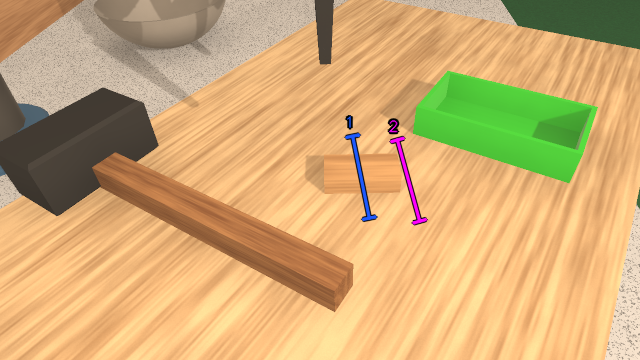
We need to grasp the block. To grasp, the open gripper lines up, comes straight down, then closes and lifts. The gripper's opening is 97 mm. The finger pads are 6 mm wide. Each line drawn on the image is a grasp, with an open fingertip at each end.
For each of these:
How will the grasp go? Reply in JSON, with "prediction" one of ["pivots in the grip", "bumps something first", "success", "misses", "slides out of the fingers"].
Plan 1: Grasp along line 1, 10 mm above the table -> {"prediction": "success"}
